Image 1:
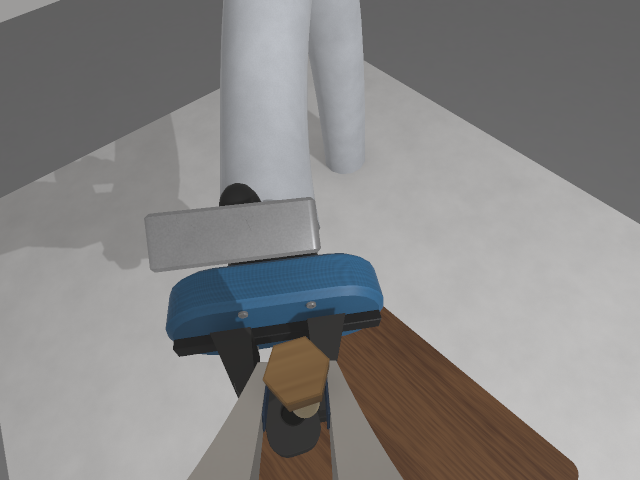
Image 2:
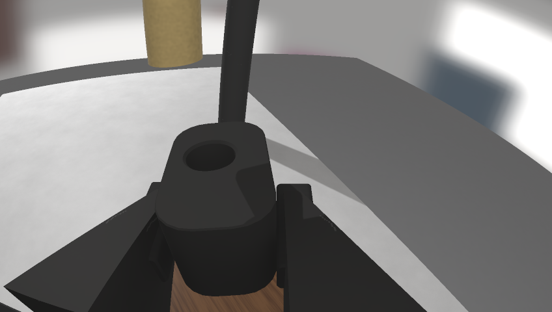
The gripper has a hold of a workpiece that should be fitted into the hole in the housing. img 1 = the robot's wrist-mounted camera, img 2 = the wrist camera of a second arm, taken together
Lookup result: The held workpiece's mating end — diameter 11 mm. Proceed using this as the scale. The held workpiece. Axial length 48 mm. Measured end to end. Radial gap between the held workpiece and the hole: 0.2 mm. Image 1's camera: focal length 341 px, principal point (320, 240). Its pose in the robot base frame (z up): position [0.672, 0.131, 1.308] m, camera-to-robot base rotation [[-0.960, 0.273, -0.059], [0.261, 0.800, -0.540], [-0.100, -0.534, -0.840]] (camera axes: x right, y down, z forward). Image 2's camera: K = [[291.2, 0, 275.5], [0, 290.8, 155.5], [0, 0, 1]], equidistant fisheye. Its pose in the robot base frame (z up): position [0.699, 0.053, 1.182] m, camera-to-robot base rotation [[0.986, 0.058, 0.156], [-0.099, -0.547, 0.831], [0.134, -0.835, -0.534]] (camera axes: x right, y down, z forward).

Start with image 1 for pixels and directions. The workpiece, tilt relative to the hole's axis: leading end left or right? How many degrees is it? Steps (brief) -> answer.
Leading end at (305, 402)
30 mm back along its center line: (300, 384)
If it were straight, that would be at (305, 384)
The difference has a component of 5.0 px left
At about 3.25 px/mm, that's 5.0 / 3.25 = 1.5 mm
Its rear end leans asin(1.5 / 30) = 3° that way, so its leading end points right
=> right, 3 deg
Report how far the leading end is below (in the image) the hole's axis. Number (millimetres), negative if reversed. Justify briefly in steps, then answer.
Leading end at (305, 402), hole at (293, 409)
Gap along the axis ≈ 21.5 mm
Pushed straight in, it lands at (305, 411)
Its miss has a component of 1.1 px toward the bottom of the picture
Scale that way ≈ 2.56 px/mm
Offset = 1.1 / 2.56 = 0.4 mm
=> +0.4
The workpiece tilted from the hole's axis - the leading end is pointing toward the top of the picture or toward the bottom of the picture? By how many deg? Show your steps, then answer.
Leading end at (305, 402)
30 mm back along its center line: (300, 384)
If it were straight, that would be at (305, 384)
The difference has a component of 0.3 px toward the top of the picture
At about 3.46 px/mm, that's 0.3 / 3.46 = 0.1 mm
Its rear end leans asin(0.1 / 30) = 0° that way
=> 0 deg
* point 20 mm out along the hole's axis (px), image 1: (292, 401)
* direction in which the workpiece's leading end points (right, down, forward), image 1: [0.01, 0.57, 0.82]
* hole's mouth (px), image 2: (210, 154)
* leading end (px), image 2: (175, 59)
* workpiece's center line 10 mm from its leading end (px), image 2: (172, 9)
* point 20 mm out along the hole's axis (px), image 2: (198, 66)
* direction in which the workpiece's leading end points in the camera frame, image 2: [-0.04, 0.83, 0.56]
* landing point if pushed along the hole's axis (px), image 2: (190, 151)
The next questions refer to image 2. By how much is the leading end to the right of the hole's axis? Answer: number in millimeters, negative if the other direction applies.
-4.3
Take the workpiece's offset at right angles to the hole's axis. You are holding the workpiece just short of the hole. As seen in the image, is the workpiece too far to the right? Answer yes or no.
No
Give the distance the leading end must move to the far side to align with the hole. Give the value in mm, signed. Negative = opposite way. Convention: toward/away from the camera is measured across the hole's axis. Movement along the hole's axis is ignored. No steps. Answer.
-2.7
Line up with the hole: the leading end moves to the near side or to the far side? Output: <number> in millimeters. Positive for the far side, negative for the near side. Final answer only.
-2.7
